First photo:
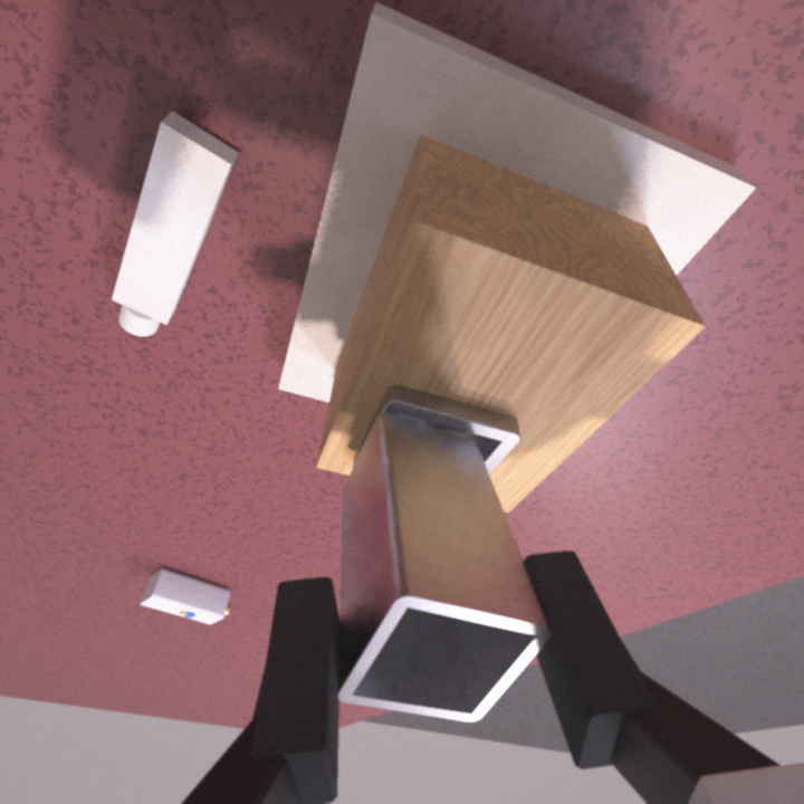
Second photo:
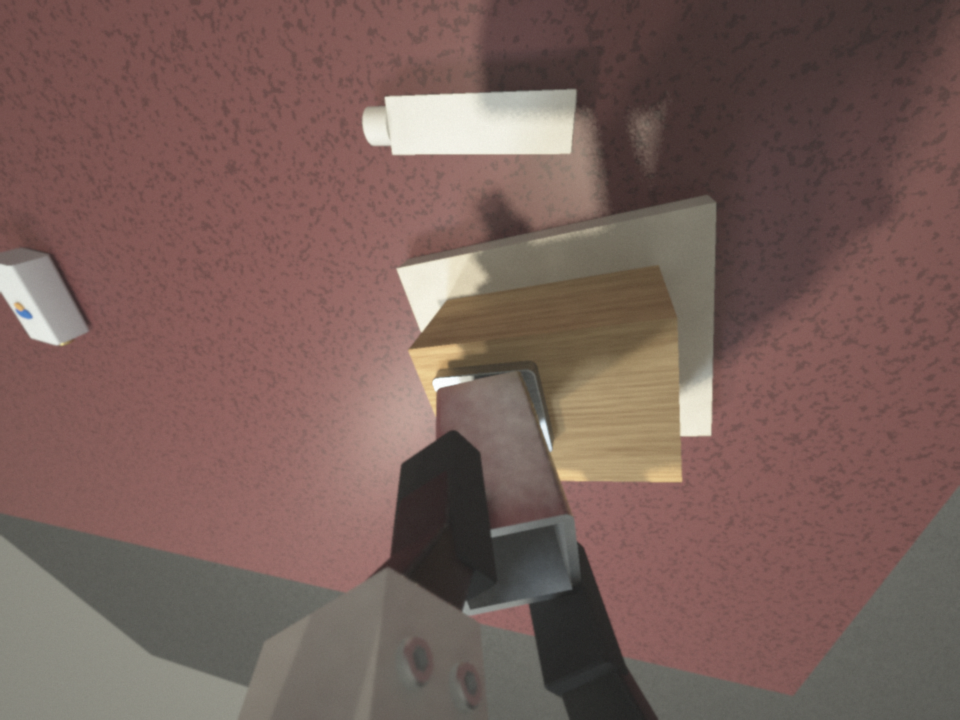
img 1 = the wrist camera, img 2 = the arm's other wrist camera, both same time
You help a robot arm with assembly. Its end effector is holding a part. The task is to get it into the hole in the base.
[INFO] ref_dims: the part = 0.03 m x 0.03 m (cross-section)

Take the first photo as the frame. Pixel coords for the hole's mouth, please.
[431, 458]
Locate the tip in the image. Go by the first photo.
[409, 469]
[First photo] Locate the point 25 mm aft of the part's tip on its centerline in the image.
[420, 533]
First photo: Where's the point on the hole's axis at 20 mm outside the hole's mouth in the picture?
[430, 519]
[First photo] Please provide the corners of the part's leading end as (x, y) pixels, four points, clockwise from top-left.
[380, 410], [480, 443], [434, 520], [340, 495]
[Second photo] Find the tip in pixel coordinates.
[486, 413]
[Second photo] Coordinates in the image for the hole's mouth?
[492, 416]
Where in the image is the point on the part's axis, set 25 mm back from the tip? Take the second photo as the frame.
[495, 464]
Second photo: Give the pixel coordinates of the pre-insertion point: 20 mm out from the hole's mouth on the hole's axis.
[479, 455]
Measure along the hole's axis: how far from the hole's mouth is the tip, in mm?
7 mm
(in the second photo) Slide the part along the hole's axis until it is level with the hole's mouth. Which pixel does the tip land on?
[490, 402]
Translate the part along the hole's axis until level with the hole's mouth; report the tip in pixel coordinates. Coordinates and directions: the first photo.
[410, 450]
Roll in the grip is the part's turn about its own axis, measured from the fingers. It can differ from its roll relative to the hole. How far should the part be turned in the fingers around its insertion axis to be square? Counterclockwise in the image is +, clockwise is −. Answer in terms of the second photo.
27°
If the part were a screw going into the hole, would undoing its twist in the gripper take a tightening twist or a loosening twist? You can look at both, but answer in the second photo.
It would take a loosening twist of 27 degrees.
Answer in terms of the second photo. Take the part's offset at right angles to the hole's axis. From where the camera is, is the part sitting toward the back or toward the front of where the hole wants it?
front
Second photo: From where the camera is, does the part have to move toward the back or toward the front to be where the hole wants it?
back
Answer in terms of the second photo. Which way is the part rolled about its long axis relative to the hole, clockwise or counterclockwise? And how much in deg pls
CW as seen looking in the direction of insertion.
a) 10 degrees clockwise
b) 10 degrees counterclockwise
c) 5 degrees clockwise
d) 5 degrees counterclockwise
c
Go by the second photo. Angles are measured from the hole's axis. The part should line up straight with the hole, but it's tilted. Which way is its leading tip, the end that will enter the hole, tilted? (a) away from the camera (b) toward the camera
a
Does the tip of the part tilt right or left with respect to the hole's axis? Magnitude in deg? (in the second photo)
Left, 18 degrees
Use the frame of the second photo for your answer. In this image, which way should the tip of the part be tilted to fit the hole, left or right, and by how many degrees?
Right, 18 degrees
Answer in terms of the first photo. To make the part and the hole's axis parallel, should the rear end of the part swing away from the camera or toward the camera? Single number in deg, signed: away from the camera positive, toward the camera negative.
18
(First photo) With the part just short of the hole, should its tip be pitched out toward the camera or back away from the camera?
Out toward the camera
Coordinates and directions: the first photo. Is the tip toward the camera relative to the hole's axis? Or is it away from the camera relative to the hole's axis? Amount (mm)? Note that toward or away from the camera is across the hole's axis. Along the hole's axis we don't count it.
Toward, 3 mm
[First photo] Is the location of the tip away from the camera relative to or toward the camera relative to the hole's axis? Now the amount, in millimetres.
Toward, 3 mm
